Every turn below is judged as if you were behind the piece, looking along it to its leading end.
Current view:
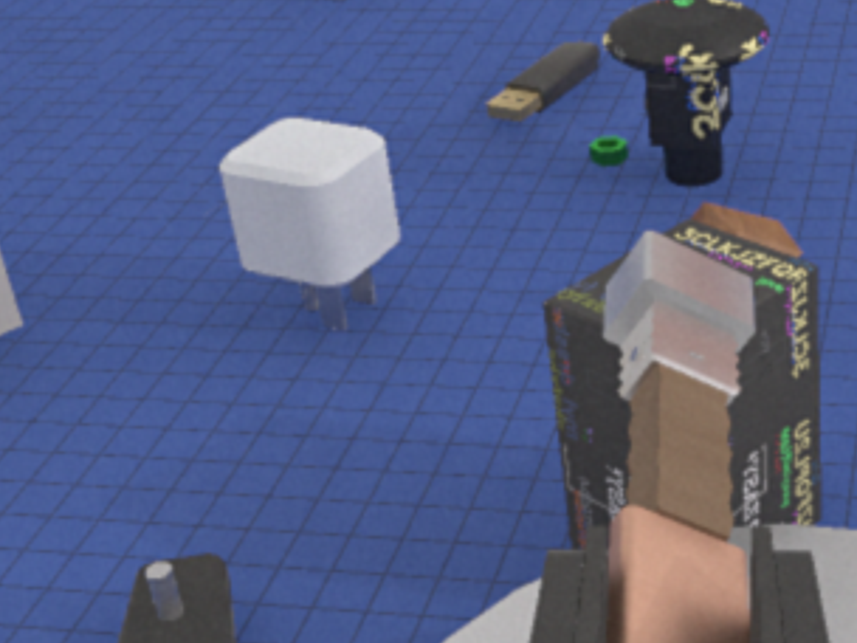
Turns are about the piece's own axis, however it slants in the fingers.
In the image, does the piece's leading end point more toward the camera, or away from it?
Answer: Away
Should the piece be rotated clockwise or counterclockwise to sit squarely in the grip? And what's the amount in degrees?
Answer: Counterclockwise, 31°
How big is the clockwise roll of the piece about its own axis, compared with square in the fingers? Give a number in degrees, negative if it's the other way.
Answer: 31
